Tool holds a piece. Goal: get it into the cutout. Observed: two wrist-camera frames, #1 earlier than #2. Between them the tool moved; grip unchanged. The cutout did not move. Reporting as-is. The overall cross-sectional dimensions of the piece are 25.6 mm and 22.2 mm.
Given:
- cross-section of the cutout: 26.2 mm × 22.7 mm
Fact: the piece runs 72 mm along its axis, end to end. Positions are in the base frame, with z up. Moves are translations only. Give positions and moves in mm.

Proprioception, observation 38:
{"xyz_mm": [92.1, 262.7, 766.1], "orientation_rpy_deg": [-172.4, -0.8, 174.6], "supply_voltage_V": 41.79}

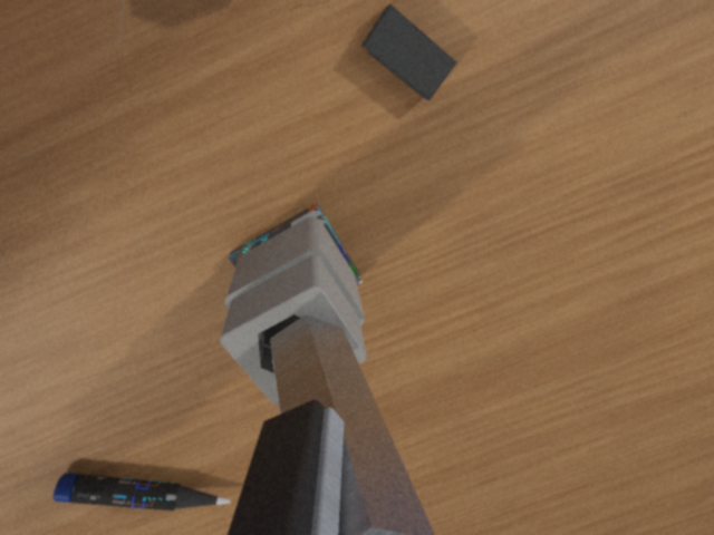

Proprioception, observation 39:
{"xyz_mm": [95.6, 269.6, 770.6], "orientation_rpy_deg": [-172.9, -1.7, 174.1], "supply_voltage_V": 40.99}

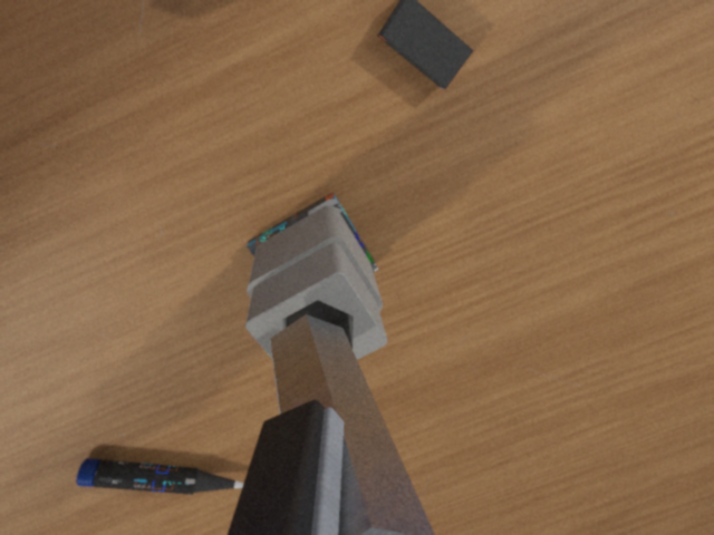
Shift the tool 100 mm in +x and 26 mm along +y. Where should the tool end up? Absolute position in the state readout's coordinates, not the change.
[195.6, 295.6, 770.6]
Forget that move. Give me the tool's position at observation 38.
[92.1, 262.7, 766.1]
